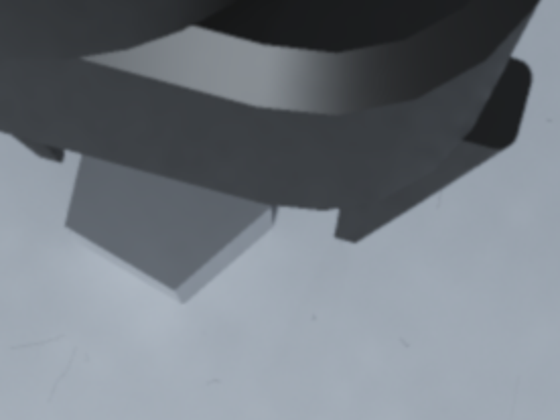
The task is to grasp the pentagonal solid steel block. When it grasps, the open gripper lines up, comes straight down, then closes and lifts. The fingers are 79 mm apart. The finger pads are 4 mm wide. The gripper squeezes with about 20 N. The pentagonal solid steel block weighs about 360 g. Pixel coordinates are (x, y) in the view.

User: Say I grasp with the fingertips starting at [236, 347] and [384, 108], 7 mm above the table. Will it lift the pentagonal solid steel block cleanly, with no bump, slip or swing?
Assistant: No.
